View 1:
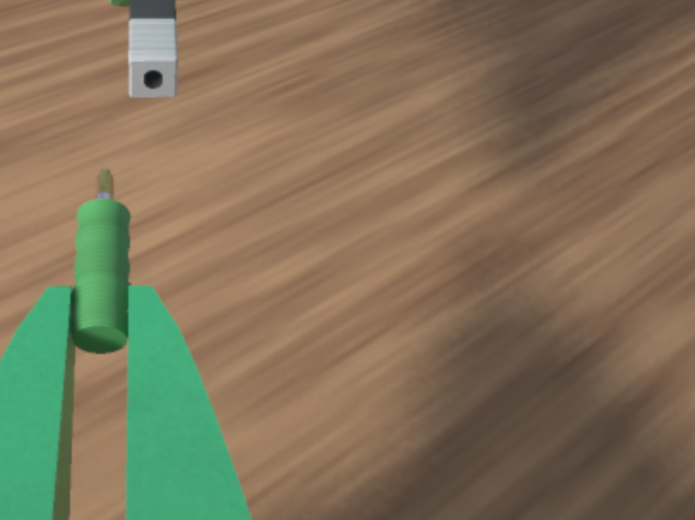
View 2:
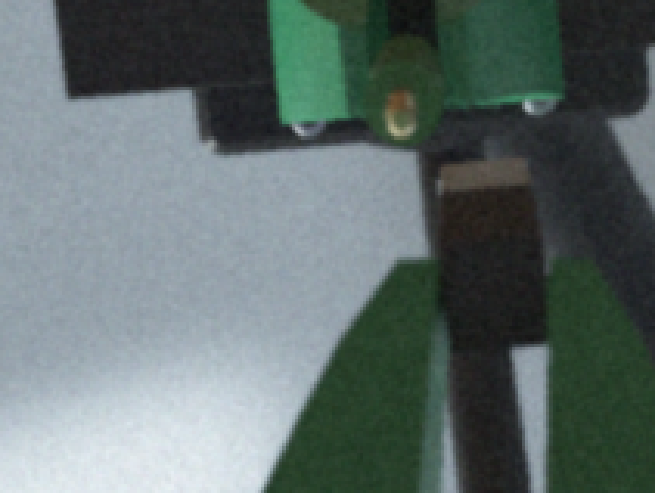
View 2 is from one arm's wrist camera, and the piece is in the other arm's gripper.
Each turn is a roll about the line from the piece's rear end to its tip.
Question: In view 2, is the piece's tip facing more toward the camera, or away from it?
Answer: toward
